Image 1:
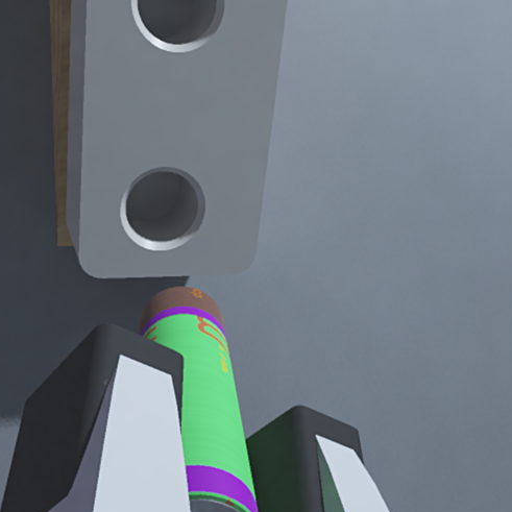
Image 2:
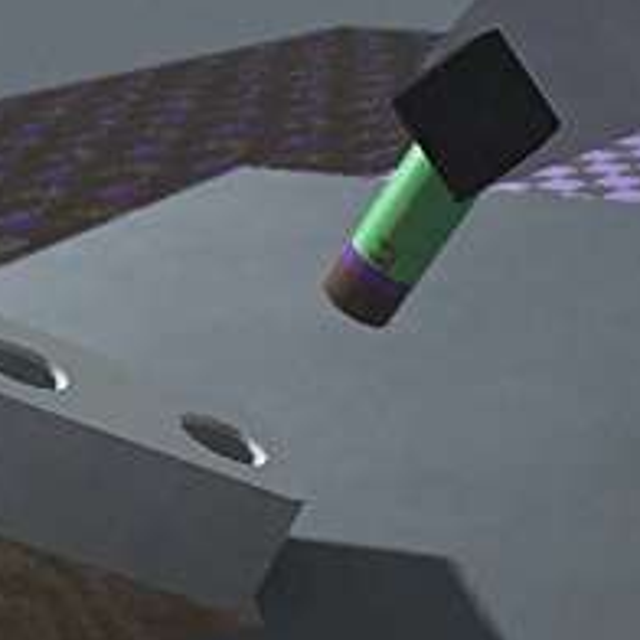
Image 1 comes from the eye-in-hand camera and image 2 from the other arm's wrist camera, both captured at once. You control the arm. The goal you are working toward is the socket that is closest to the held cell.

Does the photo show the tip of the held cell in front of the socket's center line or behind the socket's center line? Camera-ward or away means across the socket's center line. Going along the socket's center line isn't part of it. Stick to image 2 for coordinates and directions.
In front
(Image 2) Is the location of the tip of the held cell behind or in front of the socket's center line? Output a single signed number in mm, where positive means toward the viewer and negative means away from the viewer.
+1
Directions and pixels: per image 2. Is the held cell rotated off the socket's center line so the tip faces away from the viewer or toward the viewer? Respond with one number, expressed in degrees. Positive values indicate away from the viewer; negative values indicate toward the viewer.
+12
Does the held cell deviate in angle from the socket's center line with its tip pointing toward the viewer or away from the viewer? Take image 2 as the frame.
Away
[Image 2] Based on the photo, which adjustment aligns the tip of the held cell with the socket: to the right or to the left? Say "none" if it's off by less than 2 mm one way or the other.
Left
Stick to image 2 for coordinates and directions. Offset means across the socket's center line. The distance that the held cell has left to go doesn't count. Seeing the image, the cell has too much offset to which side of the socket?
The right
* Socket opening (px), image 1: [163, 209]
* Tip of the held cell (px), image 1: [181, 323]
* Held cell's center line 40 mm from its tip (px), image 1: [190, 483]
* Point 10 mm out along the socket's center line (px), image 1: [175, 224]
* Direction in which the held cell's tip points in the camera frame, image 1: [-0.07, -0.37, 0.93]
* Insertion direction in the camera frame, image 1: [-0.30, -0.35, 0.89]
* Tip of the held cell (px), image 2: [354, 304]
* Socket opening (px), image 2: [222, 438]
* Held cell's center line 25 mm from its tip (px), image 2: [430, 193]
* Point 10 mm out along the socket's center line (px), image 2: [244, 394]
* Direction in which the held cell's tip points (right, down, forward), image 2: [-0.46, 0.73, 0.51]
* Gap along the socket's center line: 35 mm
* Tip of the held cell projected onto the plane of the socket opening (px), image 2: [270, 464]
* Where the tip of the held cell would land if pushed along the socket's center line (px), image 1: [139, 251]
